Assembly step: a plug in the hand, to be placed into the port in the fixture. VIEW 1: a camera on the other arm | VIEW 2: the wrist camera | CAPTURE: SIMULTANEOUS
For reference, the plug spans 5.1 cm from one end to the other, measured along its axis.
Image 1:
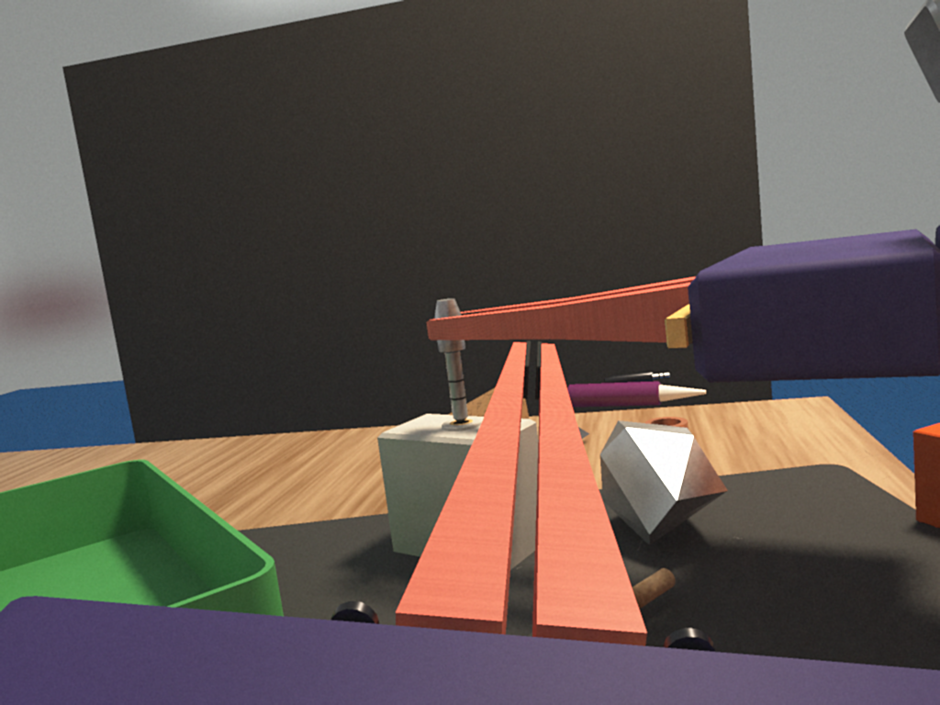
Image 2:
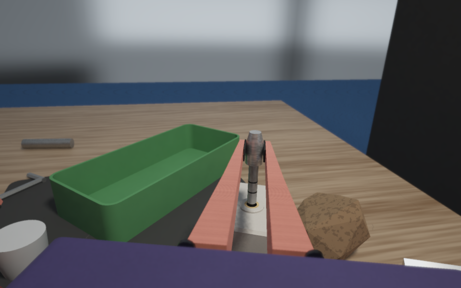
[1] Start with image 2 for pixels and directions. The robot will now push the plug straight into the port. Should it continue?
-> Yes. It's lined up and straight, so guide it straight in.

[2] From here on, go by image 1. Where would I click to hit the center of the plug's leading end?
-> (460, 419)

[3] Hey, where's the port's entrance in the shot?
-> (461, 422)

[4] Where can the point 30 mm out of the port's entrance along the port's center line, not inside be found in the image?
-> (452, 352)

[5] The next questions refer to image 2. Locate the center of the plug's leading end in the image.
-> (251, 202)

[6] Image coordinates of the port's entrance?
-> (251, 204)

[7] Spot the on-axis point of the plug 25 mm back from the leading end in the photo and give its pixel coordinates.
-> (253, 169)

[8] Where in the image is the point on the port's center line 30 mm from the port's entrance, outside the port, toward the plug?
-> (253, 164)

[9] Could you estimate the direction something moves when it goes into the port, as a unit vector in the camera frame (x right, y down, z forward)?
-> [-0.02, 0.93, 0.36]

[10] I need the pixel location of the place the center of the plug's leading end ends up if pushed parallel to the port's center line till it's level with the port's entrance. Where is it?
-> (251, 204)

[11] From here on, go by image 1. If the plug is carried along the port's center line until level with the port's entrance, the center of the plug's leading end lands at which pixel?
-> (461, 422)
